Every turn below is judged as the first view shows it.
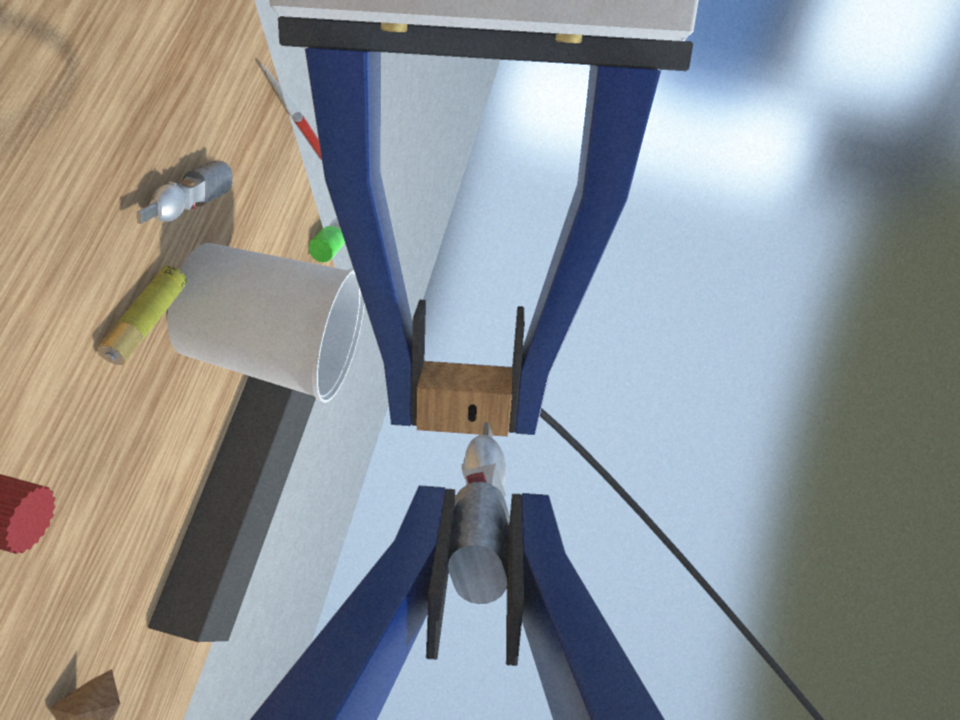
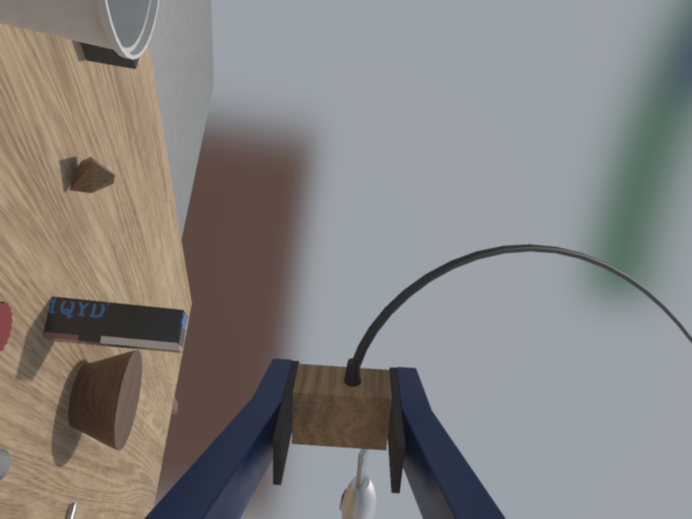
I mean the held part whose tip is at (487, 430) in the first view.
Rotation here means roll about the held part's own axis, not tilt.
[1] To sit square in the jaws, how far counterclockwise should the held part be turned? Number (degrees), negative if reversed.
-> -19.0
